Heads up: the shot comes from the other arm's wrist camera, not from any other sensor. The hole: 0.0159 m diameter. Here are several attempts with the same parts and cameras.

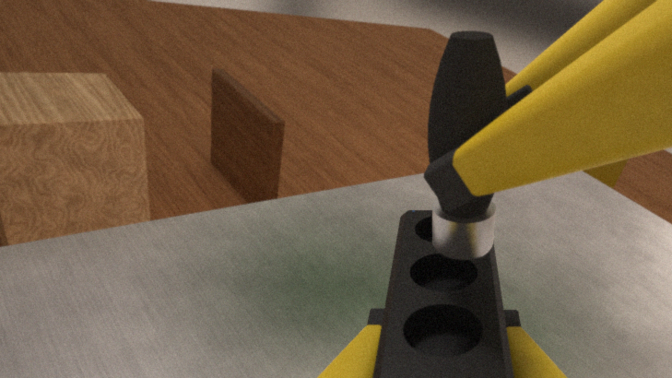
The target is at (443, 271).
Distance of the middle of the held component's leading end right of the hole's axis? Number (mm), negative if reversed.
4
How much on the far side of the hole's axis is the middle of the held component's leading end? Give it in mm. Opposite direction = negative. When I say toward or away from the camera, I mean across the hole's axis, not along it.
2
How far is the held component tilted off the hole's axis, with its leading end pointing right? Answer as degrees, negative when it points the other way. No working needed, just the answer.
-0.5
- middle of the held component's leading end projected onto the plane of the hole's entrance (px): (461, 267)

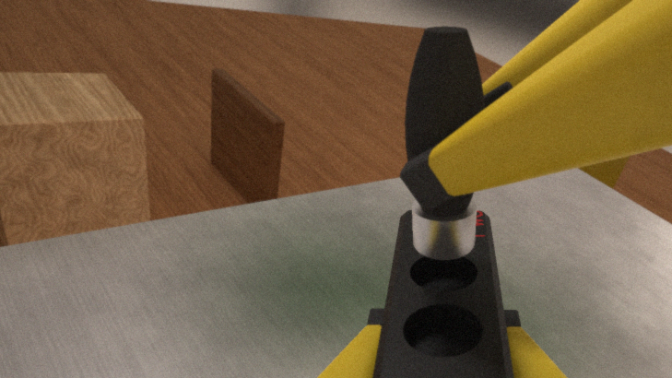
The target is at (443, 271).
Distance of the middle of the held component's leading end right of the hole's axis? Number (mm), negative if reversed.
0
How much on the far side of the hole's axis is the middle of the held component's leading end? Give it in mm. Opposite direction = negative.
0
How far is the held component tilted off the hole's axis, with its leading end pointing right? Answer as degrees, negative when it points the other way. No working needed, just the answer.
0.0
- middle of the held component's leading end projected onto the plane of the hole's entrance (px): (443, 271)

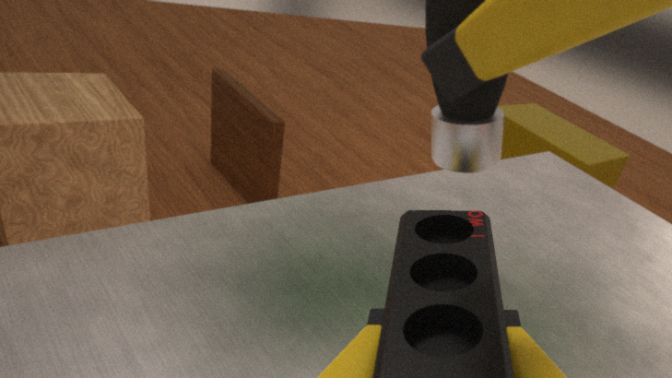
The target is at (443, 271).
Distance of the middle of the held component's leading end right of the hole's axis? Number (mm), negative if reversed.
4
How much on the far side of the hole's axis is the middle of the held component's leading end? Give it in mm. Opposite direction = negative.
-1
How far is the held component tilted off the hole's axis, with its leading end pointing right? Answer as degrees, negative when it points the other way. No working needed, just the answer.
-0.2
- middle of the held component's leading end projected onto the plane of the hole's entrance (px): (462, 273)

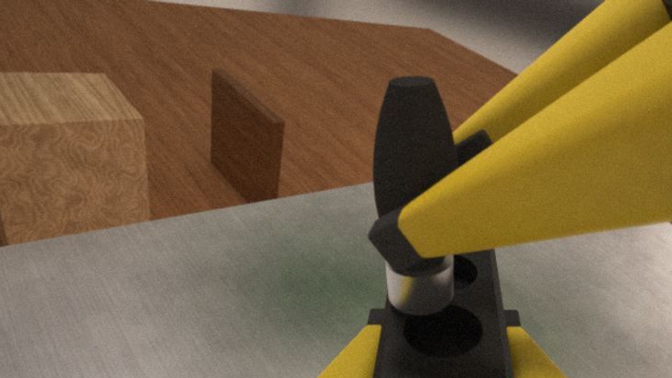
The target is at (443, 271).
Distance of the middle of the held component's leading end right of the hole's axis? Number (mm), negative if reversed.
-5
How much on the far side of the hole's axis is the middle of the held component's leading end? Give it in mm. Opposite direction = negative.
-11
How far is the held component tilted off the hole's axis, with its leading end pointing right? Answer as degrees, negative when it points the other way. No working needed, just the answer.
1.1
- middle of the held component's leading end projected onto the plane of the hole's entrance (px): (421, 299)

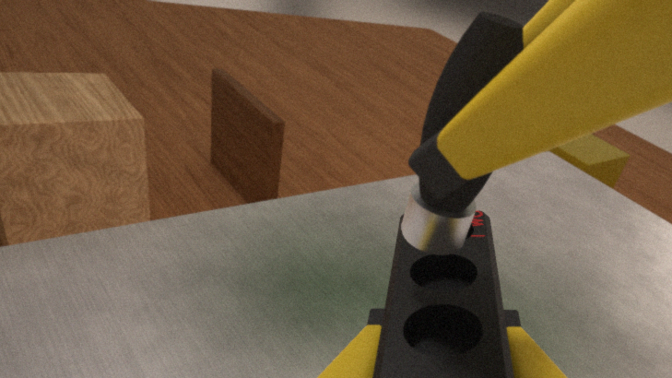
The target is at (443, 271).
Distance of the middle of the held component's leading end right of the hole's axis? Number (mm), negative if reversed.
-3
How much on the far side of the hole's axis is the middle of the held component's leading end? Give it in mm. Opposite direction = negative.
-3
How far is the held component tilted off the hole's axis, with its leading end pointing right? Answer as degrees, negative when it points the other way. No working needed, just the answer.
-15.1
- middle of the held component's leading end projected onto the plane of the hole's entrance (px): (432, 279)

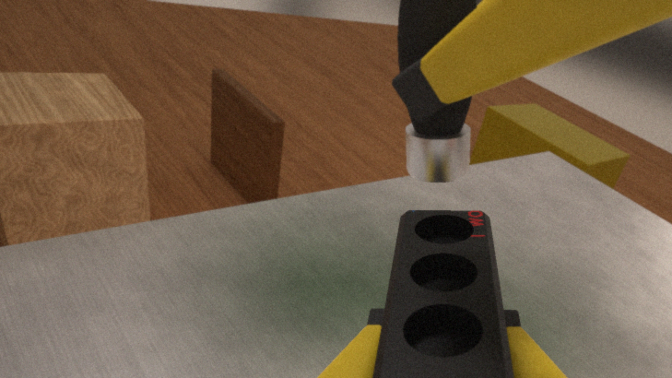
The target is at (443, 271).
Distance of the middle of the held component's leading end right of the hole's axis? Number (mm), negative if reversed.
-1
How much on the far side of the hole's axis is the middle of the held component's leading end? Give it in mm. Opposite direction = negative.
8
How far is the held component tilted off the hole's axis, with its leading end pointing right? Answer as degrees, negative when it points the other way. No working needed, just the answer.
0.0
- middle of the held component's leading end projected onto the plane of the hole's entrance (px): (437, 253)

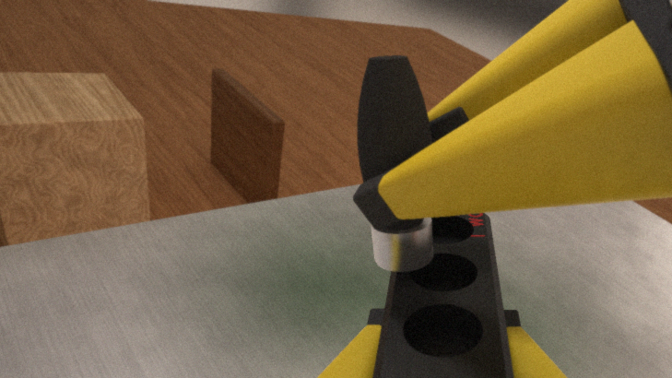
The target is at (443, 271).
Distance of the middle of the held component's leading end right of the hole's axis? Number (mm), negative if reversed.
-9
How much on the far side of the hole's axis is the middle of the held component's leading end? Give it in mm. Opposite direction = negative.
4
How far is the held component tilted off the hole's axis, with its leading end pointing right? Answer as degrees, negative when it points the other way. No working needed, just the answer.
2.3
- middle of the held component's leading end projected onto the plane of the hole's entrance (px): (404, 263)

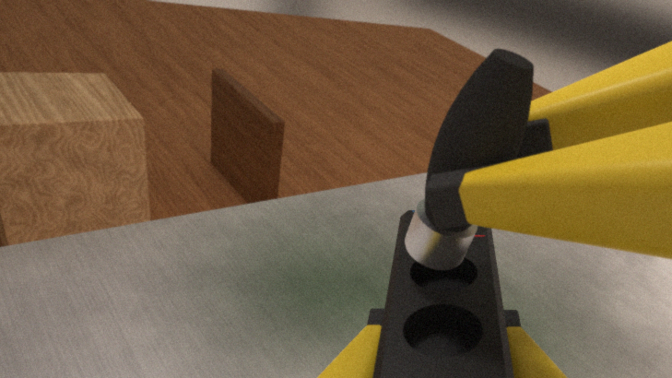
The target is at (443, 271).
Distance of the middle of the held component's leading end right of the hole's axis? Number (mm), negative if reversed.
-2
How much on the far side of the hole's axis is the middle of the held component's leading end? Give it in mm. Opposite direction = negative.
-1
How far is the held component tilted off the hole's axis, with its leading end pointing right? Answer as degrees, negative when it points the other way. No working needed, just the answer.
-18.2
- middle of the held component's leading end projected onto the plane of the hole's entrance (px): (433, 272)
